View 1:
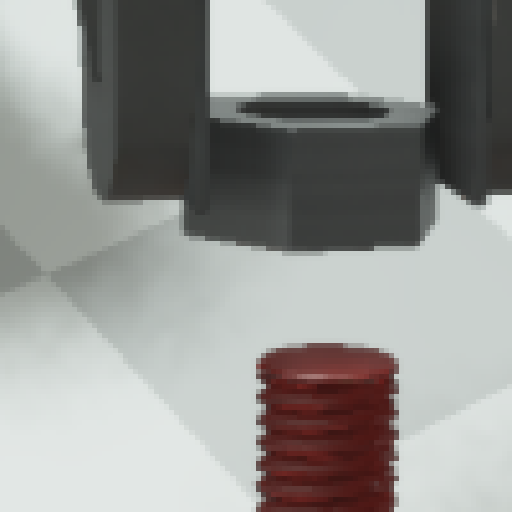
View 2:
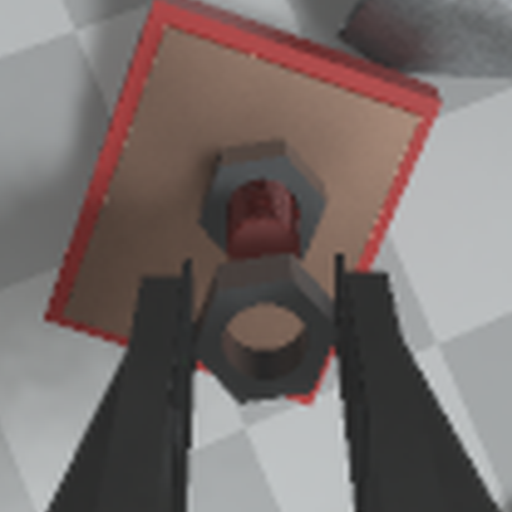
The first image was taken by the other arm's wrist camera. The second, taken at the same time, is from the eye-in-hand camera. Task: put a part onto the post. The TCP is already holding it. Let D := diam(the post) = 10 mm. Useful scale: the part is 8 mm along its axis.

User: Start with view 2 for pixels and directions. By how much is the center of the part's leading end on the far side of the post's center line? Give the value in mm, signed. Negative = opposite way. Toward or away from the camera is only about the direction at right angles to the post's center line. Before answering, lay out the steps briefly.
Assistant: View 2: leading end at [264, 313], post at [263, 252]
View 1: leading end at [313, 230], post at [328, 359]
Let g be the gap along the axis, d the offset away from view 2's camera, and s the offset to the right in view 2
s ≈ -0.1 mm
In view 2 it looks 7.9 mm out along the axis: 0.37 g + 0.93 d = 7.9
In view 1 it looks 8.9 mm out along the axis: 0.97 g + 0.23 d - 0.05 s = 8.9
Solving: g = 7.9 mm, d = 5.4 mm
Final answer: 5.4
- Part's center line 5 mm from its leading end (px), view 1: [313, 159]
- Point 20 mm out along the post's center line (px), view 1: [331, 71]
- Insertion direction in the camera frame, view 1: [-0.07, 0.96, 0.25]
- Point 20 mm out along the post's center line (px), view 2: [265, 313]
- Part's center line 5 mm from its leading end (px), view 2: [265, 330]
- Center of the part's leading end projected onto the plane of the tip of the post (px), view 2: [264, 289]
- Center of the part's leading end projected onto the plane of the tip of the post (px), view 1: [312, 340]
